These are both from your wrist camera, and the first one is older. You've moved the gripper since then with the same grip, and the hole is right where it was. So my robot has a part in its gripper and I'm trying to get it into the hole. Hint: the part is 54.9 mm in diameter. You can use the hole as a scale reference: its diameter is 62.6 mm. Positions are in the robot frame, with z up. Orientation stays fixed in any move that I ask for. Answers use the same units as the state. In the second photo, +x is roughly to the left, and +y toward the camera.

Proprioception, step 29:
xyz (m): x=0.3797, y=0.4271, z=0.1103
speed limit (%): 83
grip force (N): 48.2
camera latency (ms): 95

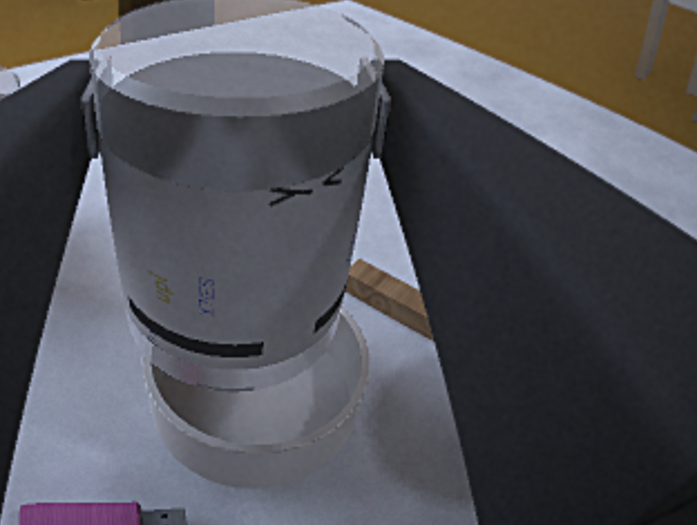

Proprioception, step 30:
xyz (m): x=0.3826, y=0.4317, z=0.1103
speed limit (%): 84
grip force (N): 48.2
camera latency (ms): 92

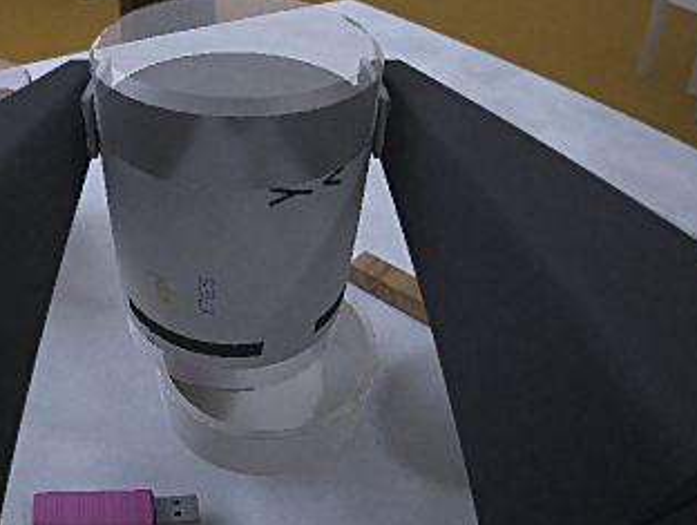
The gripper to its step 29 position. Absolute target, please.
x=0.3797, y=0.4271, z=0.1103
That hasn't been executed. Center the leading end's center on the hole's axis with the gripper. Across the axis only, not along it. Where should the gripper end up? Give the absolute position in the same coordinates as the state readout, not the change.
x=0.3728, y=0.4239, z=0.1103
